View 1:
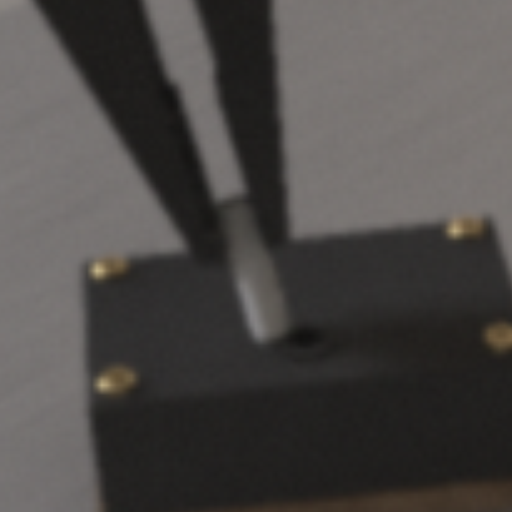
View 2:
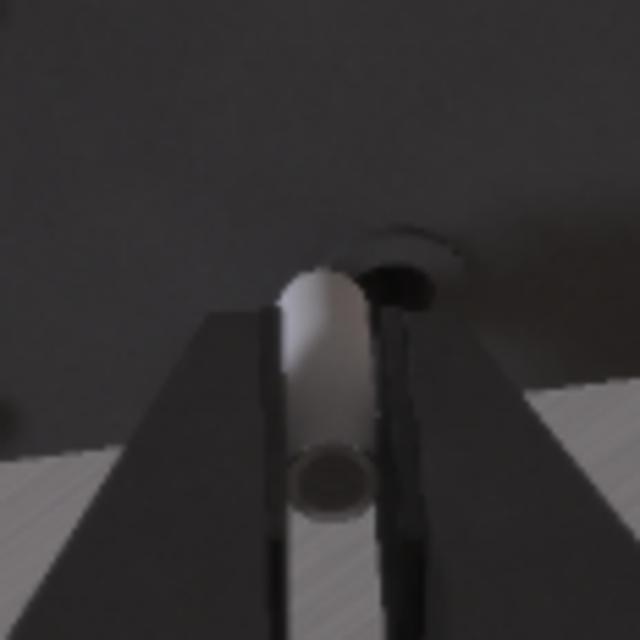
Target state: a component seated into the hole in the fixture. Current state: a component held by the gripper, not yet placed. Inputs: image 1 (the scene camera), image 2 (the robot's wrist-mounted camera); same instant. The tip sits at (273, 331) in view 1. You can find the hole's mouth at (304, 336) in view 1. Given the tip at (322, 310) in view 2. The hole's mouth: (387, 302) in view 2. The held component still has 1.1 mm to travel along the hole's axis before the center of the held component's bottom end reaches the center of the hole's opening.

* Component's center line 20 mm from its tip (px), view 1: (239, 226)
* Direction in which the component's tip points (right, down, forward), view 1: [0.30, 0.88, 0.37]
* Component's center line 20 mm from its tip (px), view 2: (330, 447)
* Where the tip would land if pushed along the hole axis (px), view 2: (319, 300)
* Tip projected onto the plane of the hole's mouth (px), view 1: (273, 336)

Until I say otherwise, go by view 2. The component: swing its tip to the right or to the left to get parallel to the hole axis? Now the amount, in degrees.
Left, 7°

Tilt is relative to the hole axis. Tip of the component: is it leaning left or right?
Right.

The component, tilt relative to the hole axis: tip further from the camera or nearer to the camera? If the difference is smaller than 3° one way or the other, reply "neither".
Further

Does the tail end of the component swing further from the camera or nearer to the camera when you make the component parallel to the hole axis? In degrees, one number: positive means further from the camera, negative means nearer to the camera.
16

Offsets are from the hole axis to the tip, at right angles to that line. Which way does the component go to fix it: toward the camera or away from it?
Away from the camera, 3 mm.
